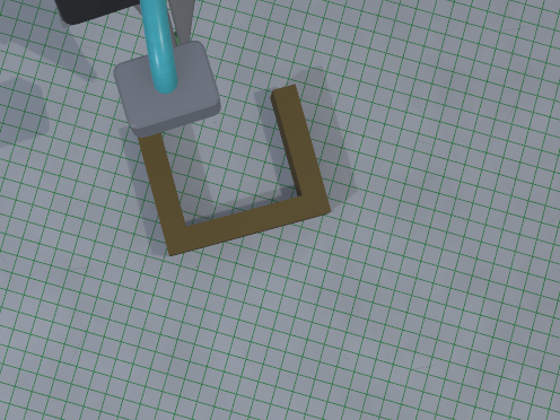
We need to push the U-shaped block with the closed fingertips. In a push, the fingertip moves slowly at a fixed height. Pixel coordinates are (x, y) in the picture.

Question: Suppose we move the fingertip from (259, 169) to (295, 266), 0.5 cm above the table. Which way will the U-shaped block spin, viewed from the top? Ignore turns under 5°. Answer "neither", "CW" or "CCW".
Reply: CW
